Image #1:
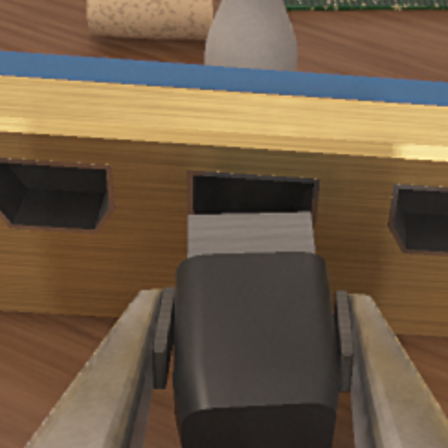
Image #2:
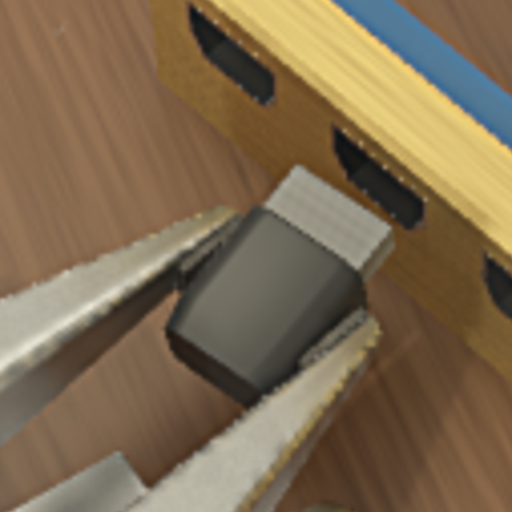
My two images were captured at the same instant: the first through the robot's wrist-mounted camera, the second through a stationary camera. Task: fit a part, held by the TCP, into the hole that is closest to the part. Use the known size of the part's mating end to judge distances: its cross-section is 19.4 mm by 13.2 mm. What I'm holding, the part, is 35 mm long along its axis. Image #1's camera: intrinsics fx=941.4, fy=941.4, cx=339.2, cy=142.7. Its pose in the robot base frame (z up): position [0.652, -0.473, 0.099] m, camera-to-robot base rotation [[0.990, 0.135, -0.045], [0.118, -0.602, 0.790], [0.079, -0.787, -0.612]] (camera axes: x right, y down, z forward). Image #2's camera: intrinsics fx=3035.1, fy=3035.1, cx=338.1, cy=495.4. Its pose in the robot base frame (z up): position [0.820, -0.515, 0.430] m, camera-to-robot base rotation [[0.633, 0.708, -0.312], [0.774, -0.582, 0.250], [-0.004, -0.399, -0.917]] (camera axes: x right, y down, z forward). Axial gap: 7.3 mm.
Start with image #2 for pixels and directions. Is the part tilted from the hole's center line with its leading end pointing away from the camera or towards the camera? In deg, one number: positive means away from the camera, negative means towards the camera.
-3

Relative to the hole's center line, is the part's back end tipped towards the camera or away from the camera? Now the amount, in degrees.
3° away

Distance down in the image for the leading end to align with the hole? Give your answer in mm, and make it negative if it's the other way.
0.0

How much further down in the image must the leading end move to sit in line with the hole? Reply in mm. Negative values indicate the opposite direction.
0.0
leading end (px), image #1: (249, 239)
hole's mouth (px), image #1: (252, 210)
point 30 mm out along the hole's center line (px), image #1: (235, 348)
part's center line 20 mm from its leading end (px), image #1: (254, 342)
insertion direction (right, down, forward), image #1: [0.01, -0.61, 0.79]
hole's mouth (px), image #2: (378, 184)
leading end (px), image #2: (347, 211)
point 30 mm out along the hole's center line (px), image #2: (249, 300)
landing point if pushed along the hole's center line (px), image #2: (378, 184)
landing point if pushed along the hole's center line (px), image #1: (252, 209)

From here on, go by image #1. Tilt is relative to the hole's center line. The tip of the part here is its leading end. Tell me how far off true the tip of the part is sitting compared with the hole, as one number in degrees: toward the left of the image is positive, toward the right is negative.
7°

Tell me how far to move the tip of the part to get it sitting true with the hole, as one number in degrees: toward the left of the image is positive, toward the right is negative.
-7°

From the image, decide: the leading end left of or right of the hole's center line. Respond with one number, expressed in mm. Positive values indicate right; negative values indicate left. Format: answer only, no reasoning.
0.0
